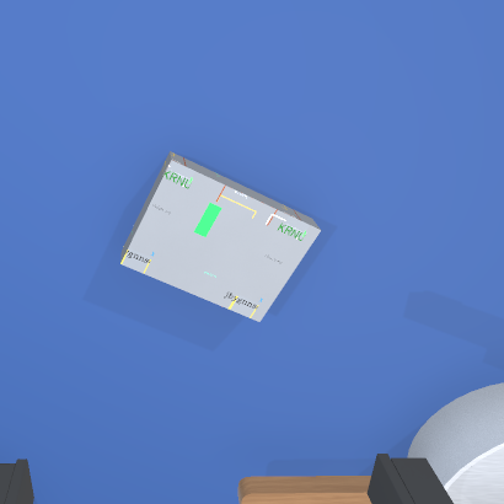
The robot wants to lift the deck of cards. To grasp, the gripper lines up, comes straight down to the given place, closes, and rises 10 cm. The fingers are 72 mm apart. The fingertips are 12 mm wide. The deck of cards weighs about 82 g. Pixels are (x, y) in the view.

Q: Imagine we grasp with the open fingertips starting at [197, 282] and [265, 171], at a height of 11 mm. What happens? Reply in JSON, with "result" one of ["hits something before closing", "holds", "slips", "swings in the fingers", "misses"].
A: {"result": "hits something before closing"}
